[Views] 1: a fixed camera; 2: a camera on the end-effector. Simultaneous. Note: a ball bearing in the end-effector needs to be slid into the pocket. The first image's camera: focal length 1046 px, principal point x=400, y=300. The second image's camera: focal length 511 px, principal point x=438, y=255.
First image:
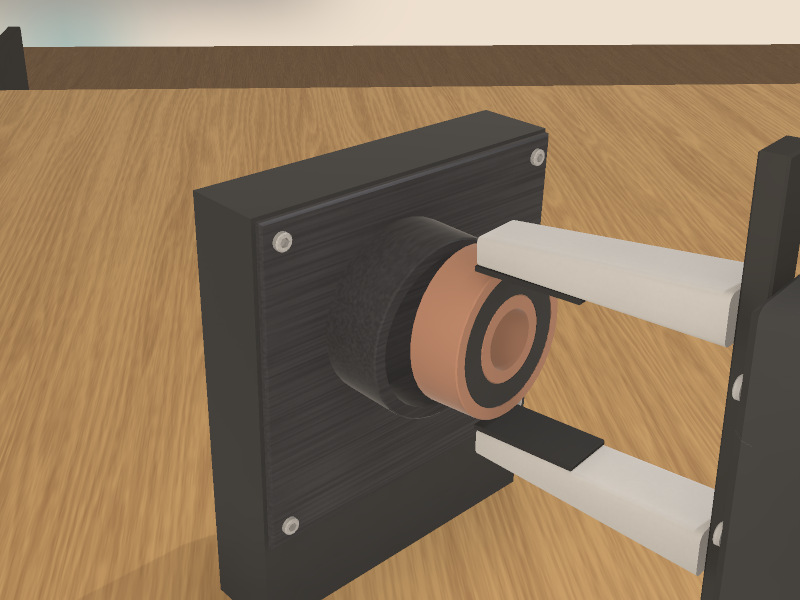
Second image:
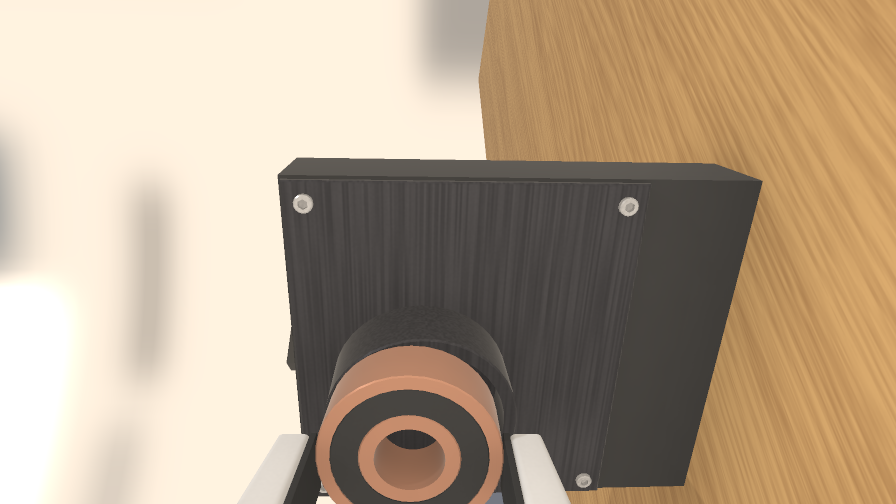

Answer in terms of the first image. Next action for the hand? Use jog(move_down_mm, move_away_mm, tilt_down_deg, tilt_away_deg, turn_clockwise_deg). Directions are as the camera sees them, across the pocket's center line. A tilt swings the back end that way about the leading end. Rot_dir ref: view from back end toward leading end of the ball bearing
jog(3.7, -1.1, 5, -2, 0)
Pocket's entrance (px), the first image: x=446, y=330
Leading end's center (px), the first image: x=464, y=323
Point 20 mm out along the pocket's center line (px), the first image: x=507, y=361
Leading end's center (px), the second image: x=412, y=422
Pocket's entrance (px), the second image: x=421, y=423
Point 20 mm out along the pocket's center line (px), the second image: x=423, y=486
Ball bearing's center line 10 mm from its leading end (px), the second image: x=410, y=449
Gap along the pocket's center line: 3.2 mm
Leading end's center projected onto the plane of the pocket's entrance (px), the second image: x=412, y=413
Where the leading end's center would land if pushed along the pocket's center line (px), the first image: x=455, y=318
